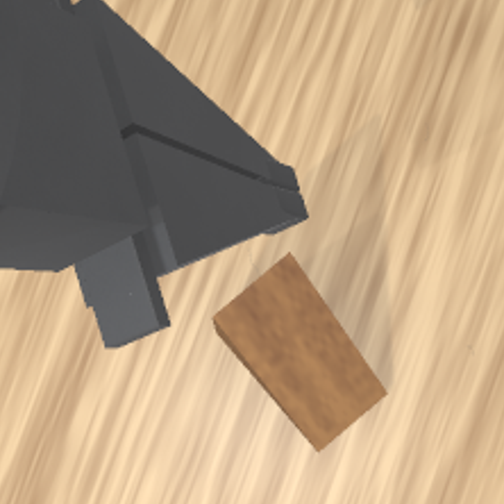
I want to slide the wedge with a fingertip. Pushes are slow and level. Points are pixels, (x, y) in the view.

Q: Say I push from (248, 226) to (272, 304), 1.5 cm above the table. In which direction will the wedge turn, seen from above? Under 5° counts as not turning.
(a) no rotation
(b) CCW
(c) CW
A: a
